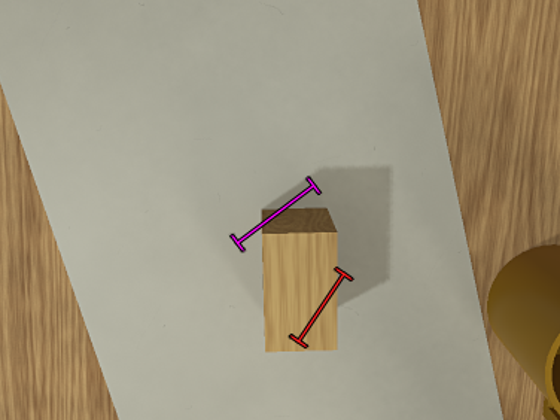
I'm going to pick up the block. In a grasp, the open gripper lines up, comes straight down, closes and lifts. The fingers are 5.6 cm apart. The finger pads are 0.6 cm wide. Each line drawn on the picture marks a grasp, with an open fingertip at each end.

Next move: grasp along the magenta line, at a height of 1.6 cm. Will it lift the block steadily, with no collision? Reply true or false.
false
